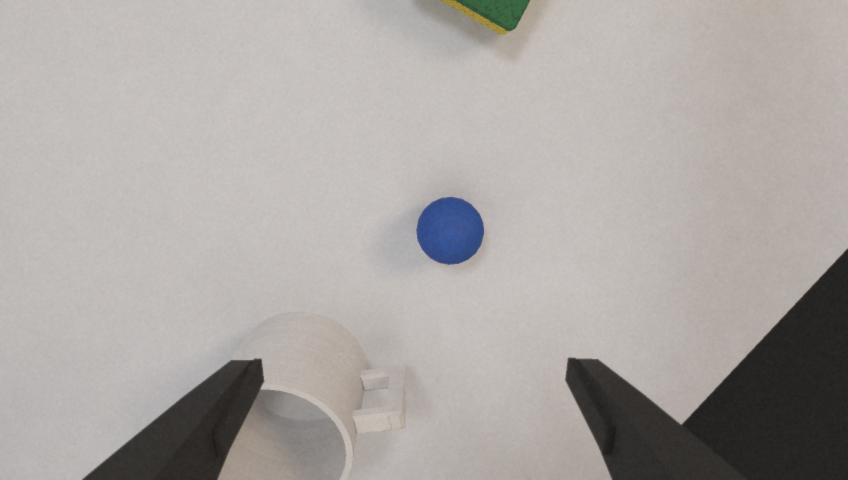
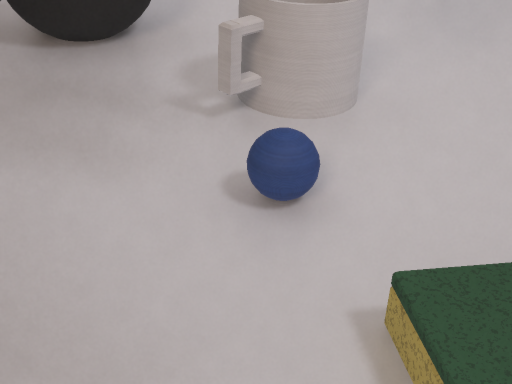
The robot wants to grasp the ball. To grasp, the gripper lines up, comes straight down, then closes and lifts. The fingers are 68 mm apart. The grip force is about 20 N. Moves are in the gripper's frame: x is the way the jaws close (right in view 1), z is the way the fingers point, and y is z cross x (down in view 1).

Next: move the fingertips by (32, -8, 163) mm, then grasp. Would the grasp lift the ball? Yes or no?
No

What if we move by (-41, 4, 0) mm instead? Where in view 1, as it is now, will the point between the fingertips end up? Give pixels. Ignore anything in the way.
(235, 383)

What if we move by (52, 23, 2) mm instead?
(626, 442)

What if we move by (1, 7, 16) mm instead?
(418, 356)
